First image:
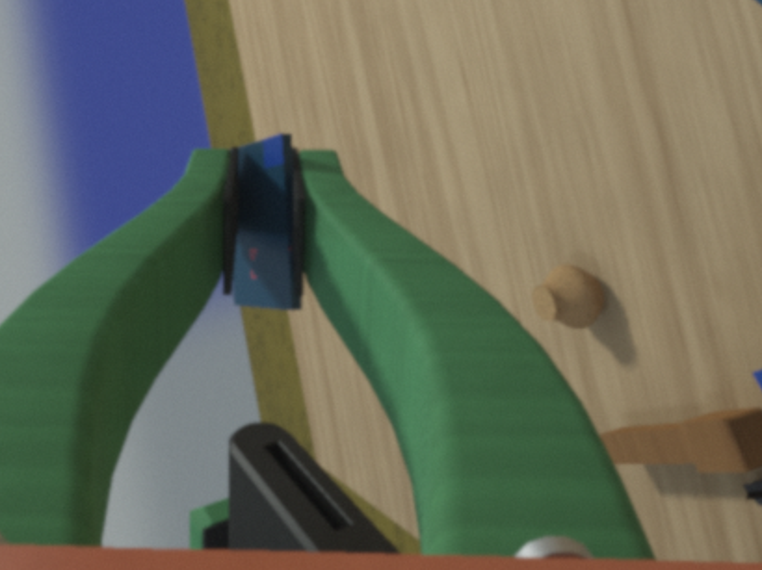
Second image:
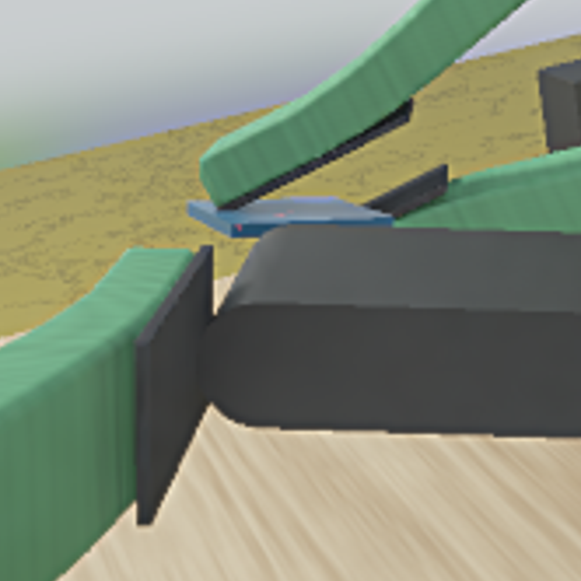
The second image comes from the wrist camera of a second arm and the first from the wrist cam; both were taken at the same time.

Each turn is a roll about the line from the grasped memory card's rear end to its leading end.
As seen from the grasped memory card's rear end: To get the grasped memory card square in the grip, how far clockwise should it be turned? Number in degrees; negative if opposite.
28
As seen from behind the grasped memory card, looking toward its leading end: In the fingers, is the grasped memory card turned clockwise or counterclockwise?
counterclockwise
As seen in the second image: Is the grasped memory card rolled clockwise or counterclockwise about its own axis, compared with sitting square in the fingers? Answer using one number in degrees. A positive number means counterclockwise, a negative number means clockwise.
-28
